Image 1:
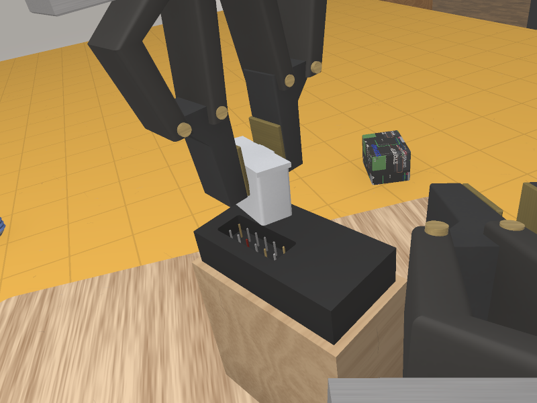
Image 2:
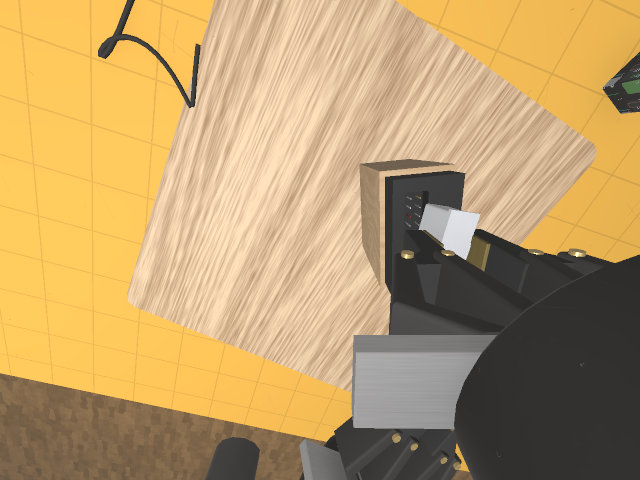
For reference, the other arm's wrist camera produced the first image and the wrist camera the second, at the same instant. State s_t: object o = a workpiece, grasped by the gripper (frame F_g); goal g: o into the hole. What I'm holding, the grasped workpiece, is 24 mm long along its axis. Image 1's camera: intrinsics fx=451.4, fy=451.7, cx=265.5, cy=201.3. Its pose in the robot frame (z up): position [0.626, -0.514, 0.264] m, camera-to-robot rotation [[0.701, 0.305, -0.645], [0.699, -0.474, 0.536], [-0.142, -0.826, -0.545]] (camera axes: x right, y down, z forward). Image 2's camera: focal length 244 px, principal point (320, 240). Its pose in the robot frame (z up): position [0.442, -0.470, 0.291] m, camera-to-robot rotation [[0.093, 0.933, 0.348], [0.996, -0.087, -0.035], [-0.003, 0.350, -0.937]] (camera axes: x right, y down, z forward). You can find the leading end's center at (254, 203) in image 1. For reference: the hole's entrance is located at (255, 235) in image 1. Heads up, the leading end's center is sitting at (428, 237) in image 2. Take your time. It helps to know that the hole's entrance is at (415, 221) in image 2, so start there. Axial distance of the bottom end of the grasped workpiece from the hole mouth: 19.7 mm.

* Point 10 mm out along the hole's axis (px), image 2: (421, 226)
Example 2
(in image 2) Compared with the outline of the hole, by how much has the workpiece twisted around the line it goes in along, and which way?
Clockwise, 14°.
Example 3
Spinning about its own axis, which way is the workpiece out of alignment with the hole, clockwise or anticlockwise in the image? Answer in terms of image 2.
It's out clockwise.
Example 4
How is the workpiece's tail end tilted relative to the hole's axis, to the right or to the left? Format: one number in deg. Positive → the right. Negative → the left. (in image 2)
6
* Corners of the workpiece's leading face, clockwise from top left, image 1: (221, 192), (248, 183), (293, 215), (262, 226)
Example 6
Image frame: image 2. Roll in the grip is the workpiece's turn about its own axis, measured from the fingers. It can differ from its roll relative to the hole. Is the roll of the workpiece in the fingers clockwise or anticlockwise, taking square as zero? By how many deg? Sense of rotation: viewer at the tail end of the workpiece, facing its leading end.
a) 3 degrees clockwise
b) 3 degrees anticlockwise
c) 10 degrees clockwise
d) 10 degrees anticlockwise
c
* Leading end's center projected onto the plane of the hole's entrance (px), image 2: (415, 227)
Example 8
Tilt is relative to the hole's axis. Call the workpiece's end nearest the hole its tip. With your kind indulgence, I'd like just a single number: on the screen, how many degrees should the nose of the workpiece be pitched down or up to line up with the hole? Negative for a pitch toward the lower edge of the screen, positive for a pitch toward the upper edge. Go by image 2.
+3°
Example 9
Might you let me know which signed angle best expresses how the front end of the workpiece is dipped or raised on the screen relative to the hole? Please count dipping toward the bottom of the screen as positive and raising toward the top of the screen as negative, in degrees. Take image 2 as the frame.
+3°
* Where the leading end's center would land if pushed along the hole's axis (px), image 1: (261, 238)
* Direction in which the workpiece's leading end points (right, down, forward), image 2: [-0.10, -0.31, 0.95]
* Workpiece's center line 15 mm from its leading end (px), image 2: (442, 246)
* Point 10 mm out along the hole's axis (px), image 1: (251, 218)
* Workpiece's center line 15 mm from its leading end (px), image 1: (251, 171)
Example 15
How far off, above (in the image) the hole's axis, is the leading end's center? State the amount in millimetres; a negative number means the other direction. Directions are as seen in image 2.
-4.0
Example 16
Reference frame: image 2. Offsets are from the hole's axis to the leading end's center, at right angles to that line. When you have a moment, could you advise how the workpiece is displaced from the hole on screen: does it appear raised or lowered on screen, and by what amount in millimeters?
Lowered, 4.0 mm
